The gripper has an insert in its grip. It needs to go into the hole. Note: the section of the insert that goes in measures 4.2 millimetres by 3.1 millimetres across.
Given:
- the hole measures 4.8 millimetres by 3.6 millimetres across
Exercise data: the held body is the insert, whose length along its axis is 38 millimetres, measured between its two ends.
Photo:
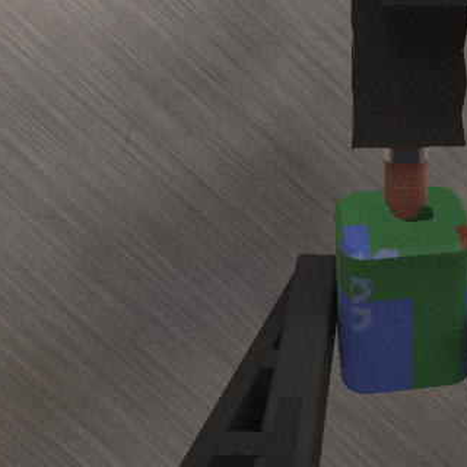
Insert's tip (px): (405, 213)
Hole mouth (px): (415, 213)
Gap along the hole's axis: 16 mm
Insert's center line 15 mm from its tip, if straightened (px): (405, 74)
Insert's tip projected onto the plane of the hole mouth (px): (404, 347)
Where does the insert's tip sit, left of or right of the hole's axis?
Left
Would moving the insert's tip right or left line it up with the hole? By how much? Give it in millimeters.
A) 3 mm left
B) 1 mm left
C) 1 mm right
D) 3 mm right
C
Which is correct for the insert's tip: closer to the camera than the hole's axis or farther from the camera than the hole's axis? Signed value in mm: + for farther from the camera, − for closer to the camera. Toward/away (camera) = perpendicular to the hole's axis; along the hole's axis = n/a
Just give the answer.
-24
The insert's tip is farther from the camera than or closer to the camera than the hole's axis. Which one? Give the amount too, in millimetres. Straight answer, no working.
24 mm closer
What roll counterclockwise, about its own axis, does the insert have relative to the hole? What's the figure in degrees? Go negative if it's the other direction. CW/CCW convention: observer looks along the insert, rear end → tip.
-5
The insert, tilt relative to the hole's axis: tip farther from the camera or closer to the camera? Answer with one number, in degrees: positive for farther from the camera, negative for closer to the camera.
0
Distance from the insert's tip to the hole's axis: 24 mm
